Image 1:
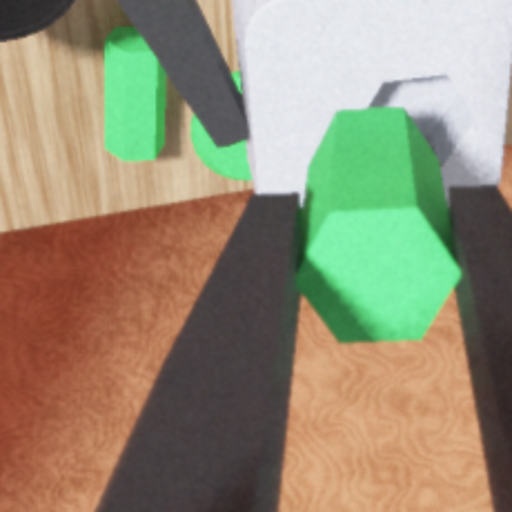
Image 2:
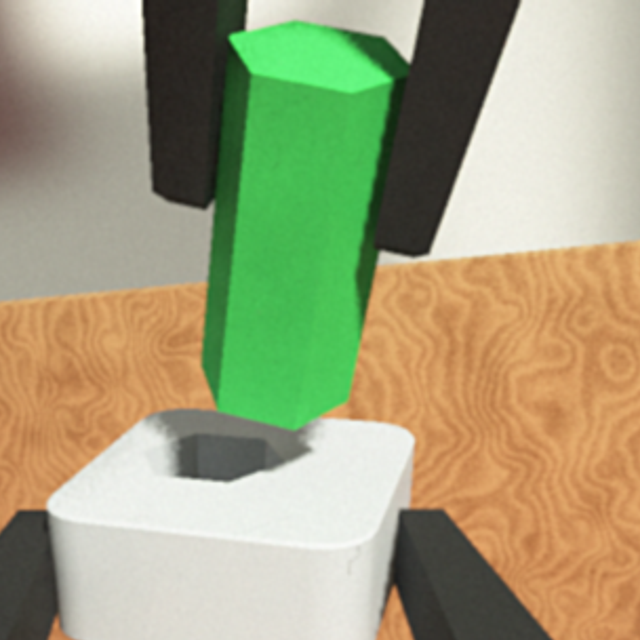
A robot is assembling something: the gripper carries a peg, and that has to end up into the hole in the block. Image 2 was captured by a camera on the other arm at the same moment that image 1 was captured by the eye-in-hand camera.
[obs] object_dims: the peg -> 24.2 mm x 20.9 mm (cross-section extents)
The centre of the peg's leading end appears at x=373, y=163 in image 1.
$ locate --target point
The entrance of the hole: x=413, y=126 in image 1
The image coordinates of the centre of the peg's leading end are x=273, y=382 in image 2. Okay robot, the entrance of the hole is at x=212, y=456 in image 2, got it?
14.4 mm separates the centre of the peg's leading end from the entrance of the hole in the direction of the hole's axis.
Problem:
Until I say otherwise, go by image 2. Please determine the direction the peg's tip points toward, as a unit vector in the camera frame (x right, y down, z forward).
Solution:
[-0.08, 0.70, 0.71]
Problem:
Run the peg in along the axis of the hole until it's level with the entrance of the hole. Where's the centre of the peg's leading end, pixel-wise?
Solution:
x=272, y=468
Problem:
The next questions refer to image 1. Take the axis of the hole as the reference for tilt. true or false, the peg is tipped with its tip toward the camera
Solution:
false
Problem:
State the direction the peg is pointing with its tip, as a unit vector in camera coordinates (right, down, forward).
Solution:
[-0.01, -0.43, 0.90]
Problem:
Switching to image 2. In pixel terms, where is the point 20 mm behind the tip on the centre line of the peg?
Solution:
x=290, y=267
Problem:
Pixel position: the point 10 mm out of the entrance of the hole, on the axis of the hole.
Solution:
x=210, y=399
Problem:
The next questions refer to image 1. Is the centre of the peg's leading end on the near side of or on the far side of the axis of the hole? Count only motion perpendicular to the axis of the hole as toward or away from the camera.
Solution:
Near side
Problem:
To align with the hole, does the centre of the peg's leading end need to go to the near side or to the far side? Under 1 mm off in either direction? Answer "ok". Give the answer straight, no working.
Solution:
Far side
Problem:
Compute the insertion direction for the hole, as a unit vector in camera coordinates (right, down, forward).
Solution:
[-0.21, -0.65, 0.73]
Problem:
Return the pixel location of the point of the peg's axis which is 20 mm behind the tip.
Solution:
x=374, y=203
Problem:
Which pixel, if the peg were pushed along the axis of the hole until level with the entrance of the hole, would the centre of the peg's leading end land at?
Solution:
x=357, y=120
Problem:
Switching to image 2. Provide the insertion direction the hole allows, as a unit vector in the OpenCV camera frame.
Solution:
[0.02, 0.90, 0.44]
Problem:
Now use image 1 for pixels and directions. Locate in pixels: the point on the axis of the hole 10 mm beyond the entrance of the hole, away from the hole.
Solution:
x=426, y=155
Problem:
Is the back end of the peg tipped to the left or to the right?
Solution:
left
